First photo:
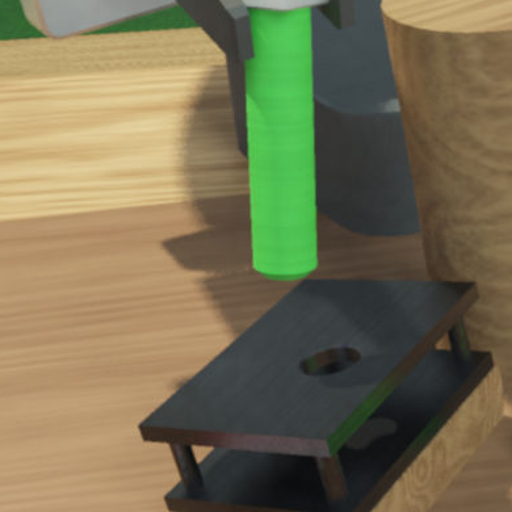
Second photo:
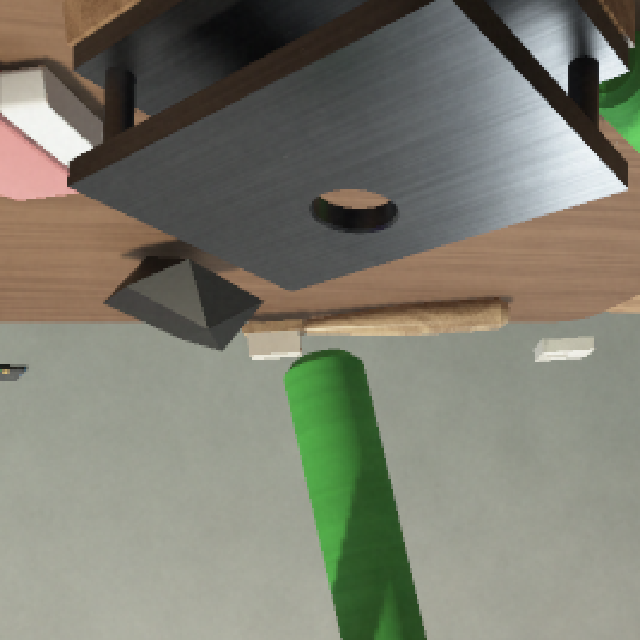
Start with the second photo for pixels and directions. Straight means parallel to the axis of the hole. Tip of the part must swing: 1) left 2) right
2
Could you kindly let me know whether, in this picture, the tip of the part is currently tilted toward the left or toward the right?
The tip is tilted toward the left.
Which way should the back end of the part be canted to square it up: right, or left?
It should be canted left.
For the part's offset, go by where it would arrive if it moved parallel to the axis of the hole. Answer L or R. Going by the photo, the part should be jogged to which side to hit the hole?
R
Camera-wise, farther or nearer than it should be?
Farther
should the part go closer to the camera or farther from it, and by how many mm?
closer to the camera, 3.0 mm
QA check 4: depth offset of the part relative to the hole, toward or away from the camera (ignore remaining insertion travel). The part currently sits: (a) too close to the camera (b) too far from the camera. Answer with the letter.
b
